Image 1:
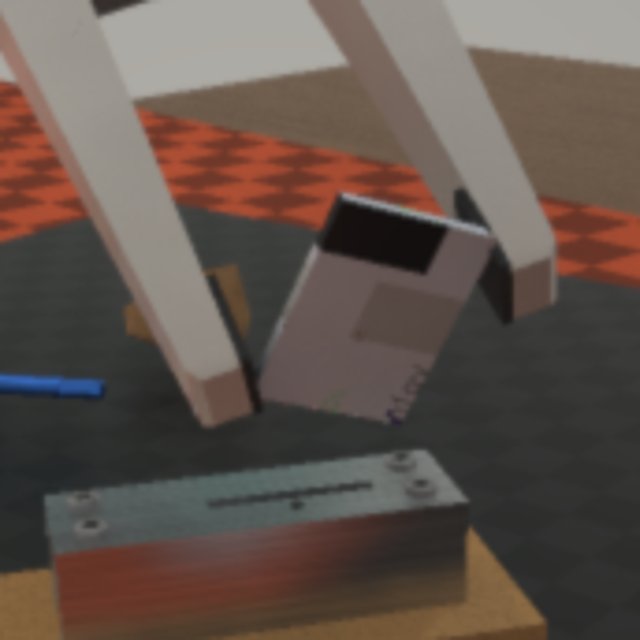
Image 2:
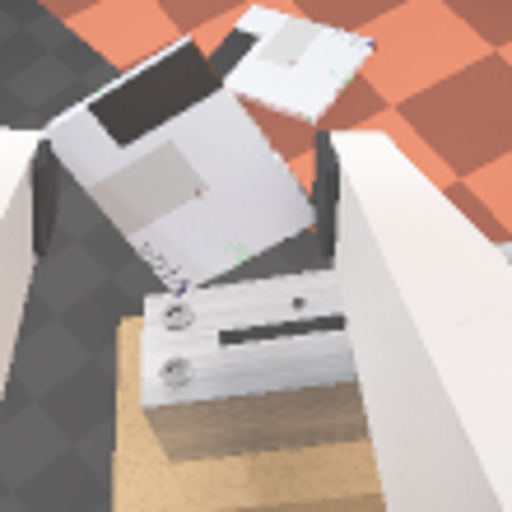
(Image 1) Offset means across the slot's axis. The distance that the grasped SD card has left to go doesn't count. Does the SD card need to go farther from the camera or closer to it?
Farther from the camera, by 2.0 mm.
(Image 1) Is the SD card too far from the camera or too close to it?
Too close to the camera, by 2.0 mm.
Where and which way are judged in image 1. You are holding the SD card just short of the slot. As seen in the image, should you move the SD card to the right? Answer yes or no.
No
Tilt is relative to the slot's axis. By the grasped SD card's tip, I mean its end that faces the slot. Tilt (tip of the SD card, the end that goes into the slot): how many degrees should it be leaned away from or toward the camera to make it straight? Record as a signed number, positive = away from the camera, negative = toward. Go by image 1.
-11°
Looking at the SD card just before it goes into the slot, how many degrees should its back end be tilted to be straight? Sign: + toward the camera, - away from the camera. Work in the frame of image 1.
-11°
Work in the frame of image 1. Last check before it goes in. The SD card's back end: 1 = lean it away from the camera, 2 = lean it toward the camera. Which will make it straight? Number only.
1
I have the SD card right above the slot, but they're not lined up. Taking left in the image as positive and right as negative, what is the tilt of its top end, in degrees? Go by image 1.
-24°
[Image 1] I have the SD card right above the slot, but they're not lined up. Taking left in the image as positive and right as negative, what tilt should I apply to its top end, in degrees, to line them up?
24°
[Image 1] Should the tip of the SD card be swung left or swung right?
It should be swung right.
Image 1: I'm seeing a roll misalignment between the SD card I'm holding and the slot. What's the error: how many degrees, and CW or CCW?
6° CCW
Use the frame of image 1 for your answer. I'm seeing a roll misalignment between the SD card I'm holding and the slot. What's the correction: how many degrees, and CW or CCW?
6° CW
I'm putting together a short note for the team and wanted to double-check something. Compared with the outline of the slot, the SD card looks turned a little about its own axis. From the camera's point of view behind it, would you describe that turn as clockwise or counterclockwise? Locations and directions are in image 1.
Counterclockwise
